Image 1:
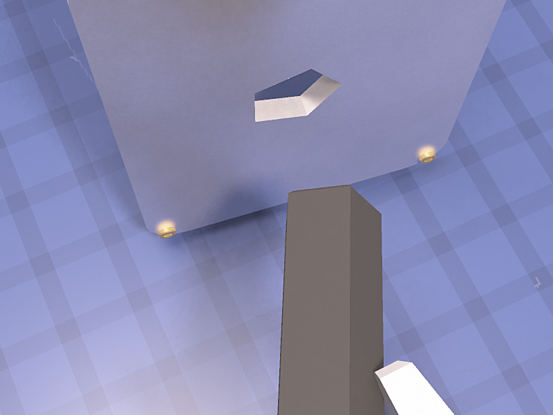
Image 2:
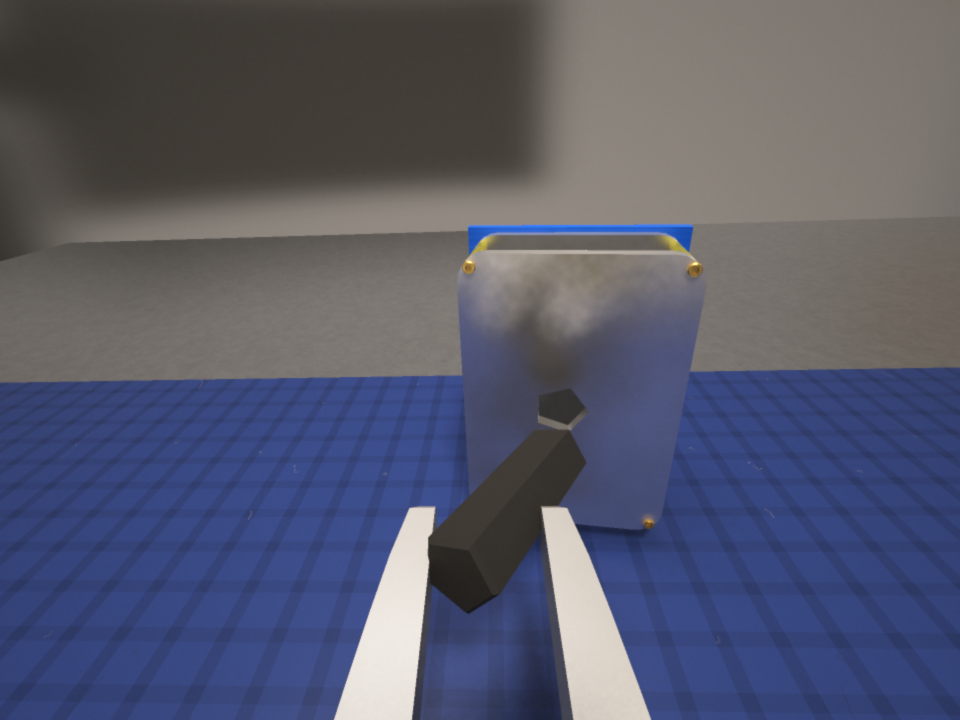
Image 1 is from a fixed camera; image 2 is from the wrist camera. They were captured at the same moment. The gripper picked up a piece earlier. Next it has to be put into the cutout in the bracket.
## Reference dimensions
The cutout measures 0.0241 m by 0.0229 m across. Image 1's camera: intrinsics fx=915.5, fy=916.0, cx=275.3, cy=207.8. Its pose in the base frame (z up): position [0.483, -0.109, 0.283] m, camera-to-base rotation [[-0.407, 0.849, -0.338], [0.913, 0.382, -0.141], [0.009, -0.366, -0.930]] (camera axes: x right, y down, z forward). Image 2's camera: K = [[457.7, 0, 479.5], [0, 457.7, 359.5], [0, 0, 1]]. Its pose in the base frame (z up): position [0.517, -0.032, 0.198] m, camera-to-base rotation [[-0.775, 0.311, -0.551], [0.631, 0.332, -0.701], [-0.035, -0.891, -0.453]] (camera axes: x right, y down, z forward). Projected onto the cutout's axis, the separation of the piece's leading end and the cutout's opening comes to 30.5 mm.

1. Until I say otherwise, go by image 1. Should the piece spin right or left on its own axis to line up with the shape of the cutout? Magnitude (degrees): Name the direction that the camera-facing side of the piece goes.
2° left
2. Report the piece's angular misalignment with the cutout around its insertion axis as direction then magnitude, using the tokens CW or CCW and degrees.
CW 2
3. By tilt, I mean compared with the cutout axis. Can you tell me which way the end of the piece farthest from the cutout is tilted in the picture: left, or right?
Left
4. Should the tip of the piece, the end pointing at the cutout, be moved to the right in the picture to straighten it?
No
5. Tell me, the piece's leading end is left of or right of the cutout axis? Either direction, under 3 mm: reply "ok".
ok
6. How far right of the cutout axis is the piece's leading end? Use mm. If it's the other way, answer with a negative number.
-1.0
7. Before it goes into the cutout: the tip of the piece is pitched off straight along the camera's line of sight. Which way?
Away from the lens
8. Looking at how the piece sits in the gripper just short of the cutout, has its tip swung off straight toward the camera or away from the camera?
Its tip has swung 13° away from the camera.
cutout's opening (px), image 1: (294, 97)
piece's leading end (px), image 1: (329, 206)
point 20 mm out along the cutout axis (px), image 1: (319, 167)
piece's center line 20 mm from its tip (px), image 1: (328, 282)
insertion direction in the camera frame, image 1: [-0.30, -0.89, 0.35]
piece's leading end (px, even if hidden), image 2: (557, 451)
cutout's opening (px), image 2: (560, 410)
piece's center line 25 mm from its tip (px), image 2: (532, 482)
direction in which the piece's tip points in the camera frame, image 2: [0.49, -0.27, 0.83]
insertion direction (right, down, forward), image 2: [0.16, -0.45, 0.88]
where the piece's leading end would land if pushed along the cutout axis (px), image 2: (558, 410)
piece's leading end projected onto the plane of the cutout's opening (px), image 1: (290, 98)
